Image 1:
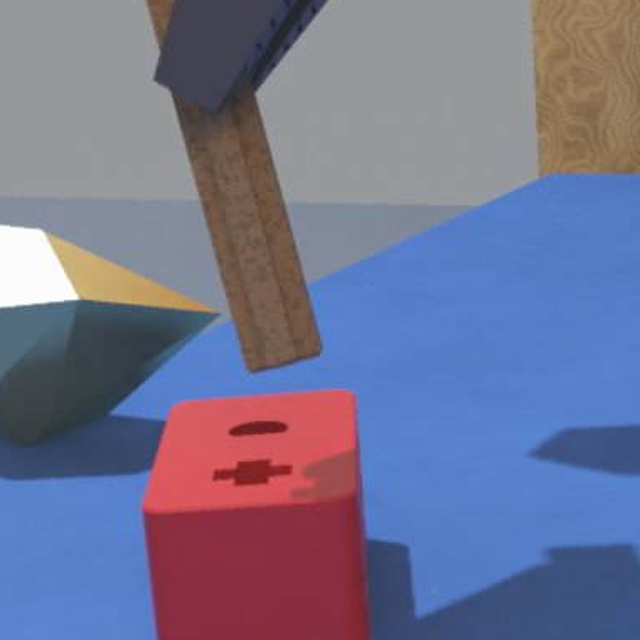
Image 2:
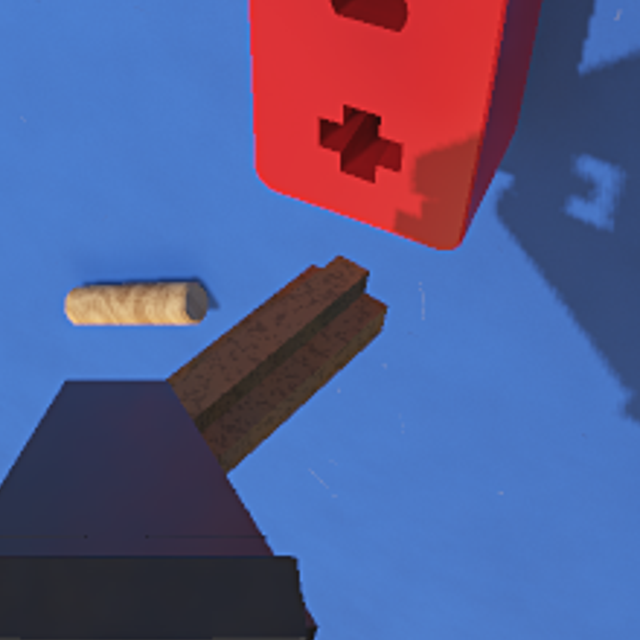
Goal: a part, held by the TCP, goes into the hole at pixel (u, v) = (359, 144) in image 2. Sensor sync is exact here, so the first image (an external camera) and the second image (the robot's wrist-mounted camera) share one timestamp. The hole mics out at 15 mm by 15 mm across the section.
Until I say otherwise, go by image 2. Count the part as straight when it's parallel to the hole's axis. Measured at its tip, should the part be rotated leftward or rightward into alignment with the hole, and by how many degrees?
Leftward, 14°

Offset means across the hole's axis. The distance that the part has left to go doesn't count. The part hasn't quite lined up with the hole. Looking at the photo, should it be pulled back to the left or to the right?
It should be pulled back to the left.

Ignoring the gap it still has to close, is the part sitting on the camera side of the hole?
No

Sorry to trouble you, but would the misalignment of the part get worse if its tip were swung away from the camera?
Yes

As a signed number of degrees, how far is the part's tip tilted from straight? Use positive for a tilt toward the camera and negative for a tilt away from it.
-8°

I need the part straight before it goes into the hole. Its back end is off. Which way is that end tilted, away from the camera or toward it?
Toward the camera.
